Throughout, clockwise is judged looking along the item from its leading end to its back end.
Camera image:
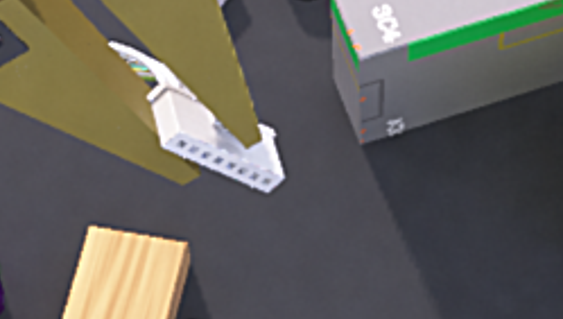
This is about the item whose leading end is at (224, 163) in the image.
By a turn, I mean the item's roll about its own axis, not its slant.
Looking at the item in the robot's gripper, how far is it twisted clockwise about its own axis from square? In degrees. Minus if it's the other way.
-19

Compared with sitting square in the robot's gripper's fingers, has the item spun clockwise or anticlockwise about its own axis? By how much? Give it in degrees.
19 deg anticlockwise
